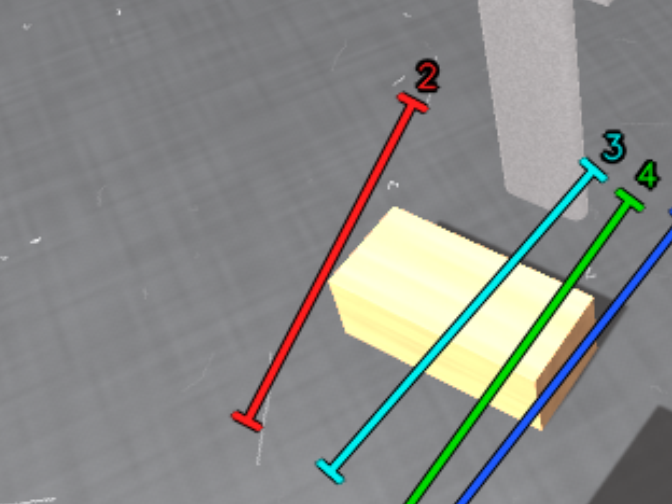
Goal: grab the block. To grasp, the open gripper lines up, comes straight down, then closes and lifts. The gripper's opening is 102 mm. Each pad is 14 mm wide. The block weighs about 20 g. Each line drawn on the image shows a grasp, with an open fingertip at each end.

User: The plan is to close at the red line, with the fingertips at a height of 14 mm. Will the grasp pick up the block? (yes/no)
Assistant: no
